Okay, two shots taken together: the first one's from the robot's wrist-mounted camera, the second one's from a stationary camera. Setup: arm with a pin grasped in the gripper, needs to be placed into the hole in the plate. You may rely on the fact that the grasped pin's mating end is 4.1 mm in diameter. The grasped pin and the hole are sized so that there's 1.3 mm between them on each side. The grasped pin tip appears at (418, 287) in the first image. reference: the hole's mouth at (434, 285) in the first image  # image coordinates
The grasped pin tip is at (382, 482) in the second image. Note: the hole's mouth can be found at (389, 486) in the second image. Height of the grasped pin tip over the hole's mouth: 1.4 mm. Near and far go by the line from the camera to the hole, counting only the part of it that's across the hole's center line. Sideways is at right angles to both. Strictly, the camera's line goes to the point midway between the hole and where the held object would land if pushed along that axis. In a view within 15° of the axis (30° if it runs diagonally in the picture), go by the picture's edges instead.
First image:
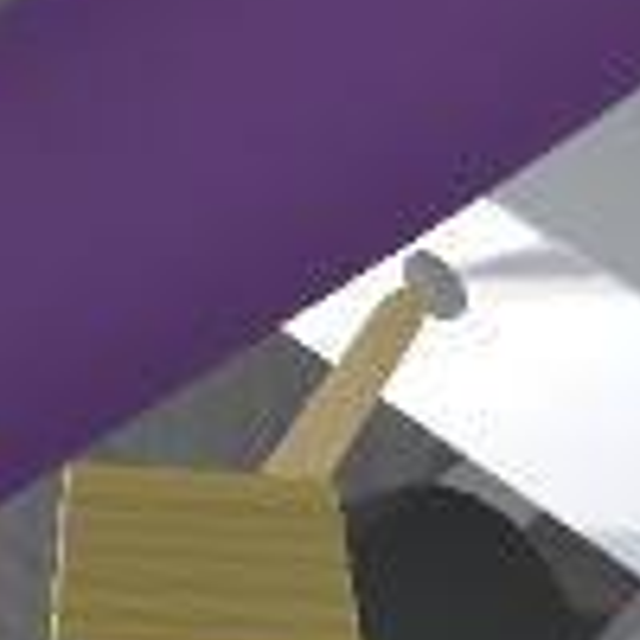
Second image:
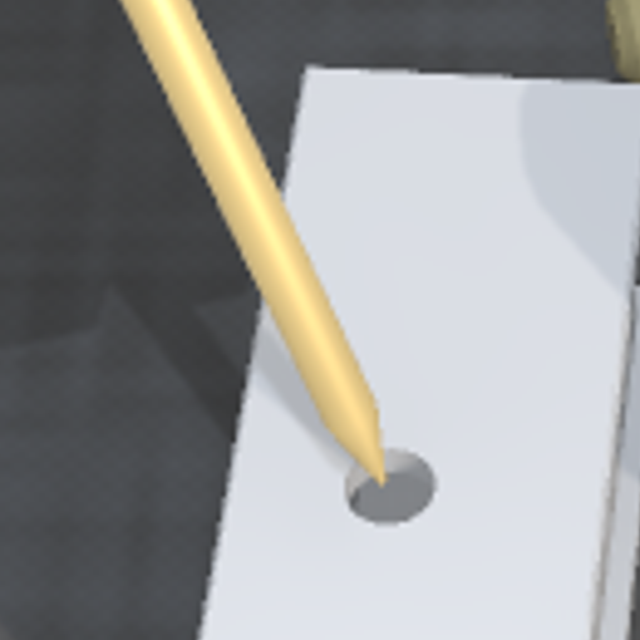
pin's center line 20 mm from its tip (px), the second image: (276, 256)
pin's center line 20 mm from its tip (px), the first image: (357, 380)
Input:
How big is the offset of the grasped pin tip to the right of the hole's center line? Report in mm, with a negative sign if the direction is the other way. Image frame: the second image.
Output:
-0.5
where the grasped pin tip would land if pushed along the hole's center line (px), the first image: (428, 279)
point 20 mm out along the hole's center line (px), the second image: (364, 317)
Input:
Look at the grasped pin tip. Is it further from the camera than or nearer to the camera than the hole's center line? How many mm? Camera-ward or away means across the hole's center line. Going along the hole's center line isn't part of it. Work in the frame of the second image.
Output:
nearer, 0.6 mm
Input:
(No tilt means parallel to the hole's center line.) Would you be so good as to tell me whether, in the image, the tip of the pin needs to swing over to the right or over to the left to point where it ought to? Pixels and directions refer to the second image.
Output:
It needs to swing 14° over to the left.
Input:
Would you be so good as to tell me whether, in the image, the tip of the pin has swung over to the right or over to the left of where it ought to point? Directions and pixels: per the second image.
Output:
It has swung 14° over to the right.
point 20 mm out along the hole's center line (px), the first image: (285, 408)
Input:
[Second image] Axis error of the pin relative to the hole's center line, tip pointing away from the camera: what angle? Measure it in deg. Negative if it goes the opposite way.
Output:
-23
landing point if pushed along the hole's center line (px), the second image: (384, 493)
